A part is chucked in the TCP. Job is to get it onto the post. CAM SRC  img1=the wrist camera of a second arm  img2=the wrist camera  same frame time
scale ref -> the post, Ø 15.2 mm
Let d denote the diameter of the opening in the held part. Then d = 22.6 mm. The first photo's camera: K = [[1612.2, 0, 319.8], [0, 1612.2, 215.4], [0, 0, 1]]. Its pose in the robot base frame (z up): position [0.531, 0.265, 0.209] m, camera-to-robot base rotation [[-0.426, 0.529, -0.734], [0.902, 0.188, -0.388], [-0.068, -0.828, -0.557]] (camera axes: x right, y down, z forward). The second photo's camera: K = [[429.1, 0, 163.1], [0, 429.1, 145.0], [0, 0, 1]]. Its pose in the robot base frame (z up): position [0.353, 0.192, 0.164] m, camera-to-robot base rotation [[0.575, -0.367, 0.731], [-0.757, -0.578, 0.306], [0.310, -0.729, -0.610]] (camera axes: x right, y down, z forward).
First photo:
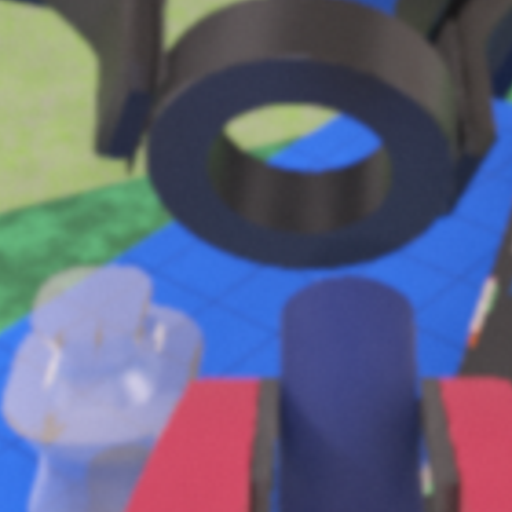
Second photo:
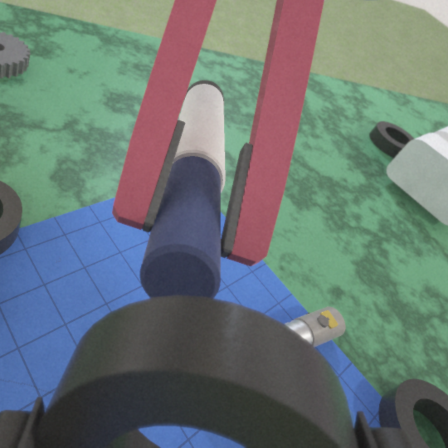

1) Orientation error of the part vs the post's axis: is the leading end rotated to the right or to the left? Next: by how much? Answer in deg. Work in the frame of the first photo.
Left, 3°
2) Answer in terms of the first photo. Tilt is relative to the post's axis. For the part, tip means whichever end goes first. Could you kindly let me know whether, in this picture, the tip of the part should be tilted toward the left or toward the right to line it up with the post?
The tip should be tilted toward the right.
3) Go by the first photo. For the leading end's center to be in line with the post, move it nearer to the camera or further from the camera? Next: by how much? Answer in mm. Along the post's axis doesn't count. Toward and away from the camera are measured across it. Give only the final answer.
Nearer, 1.3 mm
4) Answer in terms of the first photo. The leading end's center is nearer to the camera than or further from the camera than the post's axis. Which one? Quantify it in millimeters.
Further, 1.3 mm
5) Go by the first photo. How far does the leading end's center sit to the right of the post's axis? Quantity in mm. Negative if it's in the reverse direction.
-5.6
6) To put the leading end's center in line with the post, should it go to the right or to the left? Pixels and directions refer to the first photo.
Right
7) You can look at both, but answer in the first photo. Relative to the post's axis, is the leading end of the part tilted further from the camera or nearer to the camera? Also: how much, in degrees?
Nearer, 1°
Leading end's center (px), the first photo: [299, 172]
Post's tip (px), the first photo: [347, 311]
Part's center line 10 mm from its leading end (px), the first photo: [304, 114]
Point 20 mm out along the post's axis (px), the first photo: [345, 178]
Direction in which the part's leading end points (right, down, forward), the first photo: [-0.06, 0.74, -0.67]
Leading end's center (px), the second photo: [200, 407]
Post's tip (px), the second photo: [179, 281]
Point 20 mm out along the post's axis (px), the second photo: [166, 374]
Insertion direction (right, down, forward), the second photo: [0.12, -0.36, 0.93]
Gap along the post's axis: 22.2 mm
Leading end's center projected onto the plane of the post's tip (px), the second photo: [206, 296]
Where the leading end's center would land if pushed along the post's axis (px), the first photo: [297, 318]
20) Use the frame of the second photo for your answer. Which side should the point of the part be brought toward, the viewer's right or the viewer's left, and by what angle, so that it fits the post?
The viewer's left, 4°
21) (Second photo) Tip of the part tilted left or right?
Right
